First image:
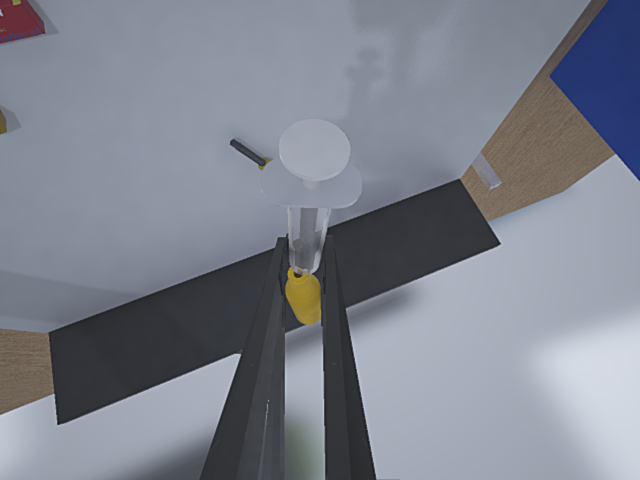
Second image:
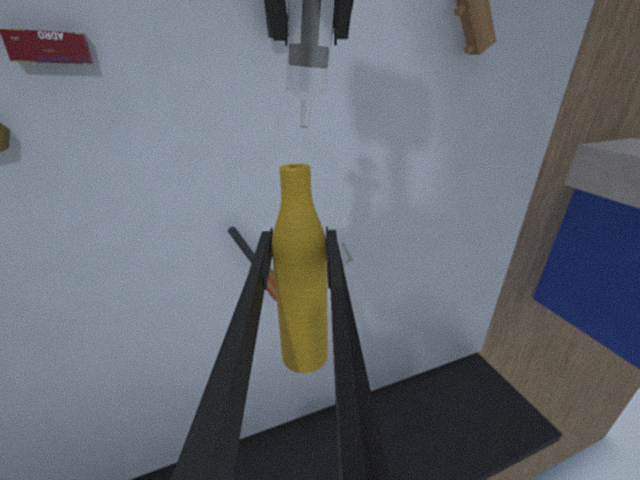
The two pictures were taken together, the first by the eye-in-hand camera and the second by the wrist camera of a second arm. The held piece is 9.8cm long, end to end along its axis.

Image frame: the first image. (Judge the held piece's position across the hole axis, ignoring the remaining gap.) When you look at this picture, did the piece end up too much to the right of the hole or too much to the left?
right

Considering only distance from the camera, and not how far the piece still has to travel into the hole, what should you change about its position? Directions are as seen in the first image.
Move it farther from the camera

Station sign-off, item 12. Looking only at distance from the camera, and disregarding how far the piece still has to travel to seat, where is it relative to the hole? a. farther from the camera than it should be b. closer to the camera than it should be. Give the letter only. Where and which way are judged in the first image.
b

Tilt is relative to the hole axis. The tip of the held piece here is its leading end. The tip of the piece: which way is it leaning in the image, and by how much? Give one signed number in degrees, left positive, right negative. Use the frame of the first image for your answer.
5°

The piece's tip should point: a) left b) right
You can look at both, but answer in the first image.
b

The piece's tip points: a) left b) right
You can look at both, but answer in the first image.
a

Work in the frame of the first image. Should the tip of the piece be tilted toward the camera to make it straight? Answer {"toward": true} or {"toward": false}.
{"toward": true}

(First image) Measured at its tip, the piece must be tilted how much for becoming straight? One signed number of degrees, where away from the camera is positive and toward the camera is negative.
-4°

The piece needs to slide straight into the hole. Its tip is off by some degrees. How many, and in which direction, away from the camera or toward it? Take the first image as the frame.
4 degrees, away from the camera.
